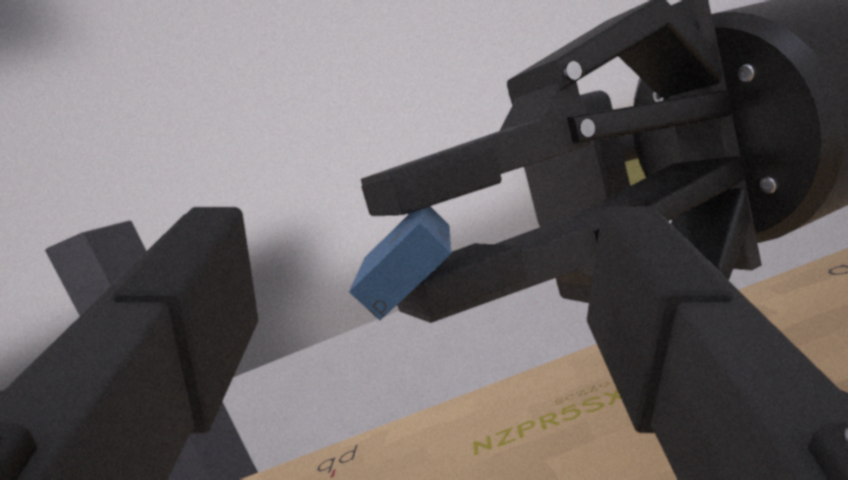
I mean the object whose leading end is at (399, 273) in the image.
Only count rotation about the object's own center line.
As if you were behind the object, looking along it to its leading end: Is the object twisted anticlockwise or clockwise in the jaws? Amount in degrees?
29.3° clockwise
